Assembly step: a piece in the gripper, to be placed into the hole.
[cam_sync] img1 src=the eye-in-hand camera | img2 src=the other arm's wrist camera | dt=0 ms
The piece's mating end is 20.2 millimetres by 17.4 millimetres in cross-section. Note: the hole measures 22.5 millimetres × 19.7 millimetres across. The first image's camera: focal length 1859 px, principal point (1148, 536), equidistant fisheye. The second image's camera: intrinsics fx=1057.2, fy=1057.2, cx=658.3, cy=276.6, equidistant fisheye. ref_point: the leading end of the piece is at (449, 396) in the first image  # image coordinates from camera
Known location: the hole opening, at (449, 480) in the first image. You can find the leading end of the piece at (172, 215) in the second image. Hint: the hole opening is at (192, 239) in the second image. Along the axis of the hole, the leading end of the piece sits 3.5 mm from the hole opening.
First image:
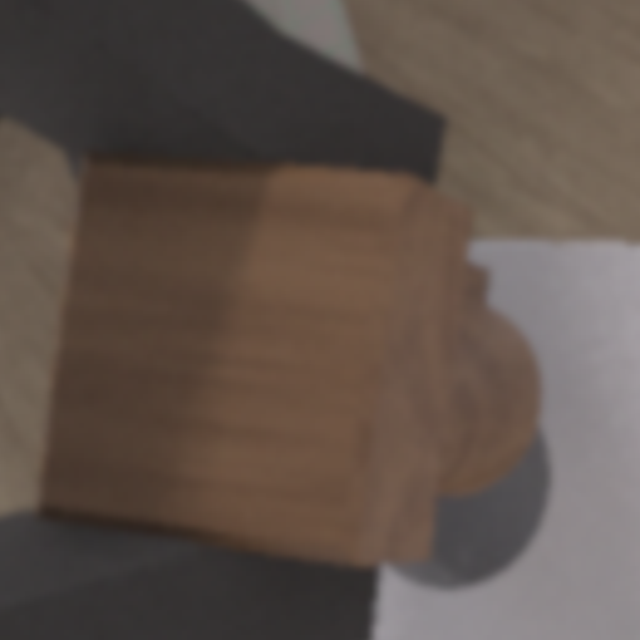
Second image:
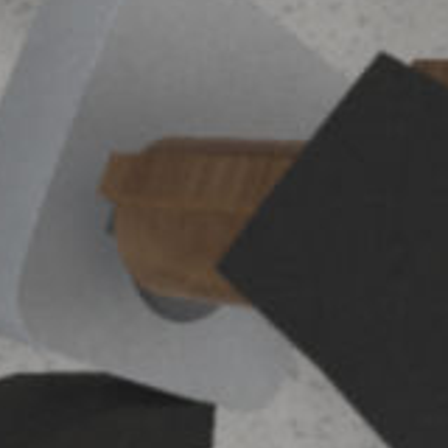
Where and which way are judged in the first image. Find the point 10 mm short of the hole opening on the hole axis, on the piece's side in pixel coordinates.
(406, 469)
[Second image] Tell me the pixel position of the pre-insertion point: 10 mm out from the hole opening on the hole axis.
(250, 248)
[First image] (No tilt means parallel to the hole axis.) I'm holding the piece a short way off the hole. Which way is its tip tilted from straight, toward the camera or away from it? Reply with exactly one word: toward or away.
away
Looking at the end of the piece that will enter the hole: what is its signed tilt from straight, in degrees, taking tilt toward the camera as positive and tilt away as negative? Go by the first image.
-4°
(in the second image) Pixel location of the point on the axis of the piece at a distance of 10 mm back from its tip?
(238, 221)
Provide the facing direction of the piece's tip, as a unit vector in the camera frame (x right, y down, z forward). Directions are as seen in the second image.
[-0.95, -0.10, 0.31]
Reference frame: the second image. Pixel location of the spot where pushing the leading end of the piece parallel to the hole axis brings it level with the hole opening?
(152, 212)
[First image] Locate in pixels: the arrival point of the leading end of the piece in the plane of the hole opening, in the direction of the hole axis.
(464, 402)
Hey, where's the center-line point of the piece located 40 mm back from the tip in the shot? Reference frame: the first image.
(261, 360)
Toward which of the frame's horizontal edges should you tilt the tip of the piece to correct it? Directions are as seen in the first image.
Toward the bottom edge
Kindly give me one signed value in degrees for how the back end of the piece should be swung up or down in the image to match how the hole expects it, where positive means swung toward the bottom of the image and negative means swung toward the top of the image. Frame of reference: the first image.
-3°
